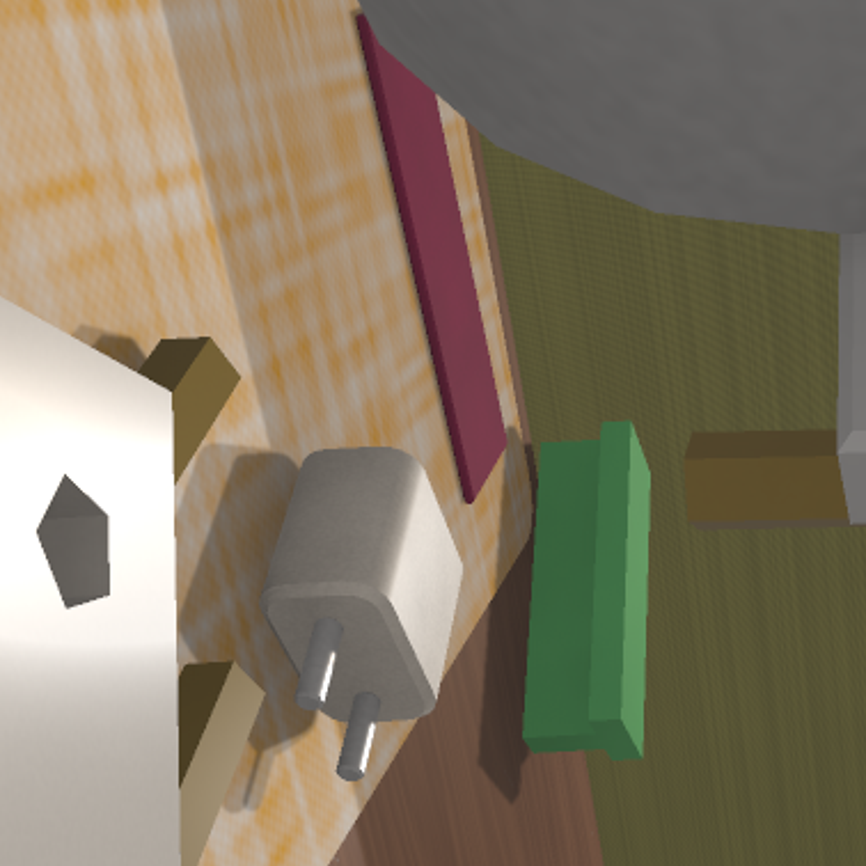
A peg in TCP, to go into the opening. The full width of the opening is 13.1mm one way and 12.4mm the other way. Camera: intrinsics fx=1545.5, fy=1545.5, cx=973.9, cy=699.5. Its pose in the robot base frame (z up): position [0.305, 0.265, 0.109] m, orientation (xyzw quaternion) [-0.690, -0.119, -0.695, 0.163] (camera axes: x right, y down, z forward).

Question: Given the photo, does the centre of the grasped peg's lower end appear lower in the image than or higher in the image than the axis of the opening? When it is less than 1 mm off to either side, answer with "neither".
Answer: higher
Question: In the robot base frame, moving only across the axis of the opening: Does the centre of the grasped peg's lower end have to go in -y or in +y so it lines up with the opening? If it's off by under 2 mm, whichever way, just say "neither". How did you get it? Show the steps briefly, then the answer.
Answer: Move down in the image ≈ 2.7 mm, along [0.52, -0.86, 0.00]
Move away from the camera ≈ -25.0 mm, along [0.86, 0.52, 0.00]
y: 2.7 × -0.86 + -25.0 × 0.52 = -15.3 mm
=> -y
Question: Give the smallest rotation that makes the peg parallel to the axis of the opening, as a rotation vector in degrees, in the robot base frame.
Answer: [-2, 0, 0]
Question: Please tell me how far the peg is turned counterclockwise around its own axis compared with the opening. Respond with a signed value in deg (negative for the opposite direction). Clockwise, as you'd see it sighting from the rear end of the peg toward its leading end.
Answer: -15
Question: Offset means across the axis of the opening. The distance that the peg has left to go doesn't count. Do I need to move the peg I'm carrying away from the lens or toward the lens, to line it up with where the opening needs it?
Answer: I need to move it toward the lens.
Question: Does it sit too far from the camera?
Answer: Yes.
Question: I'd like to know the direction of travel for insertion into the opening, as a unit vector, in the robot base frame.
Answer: [0.00, 0.00, -1.00]
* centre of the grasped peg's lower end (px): [692, 484]
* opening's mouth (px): [77, 545]
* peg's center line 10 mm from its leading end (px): [781, 482]
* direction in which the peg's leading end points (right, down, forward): [-1.00, 0.02, 0.00]
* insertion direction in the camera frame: [-1.00, 0.06, -0.02]
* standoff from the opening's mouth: 55.5 mm
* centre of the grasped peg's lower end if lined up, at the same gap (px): [655, 512]
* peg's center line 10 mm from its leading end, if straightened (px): [781, 479]
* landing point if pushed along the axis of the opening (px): [196, 511]
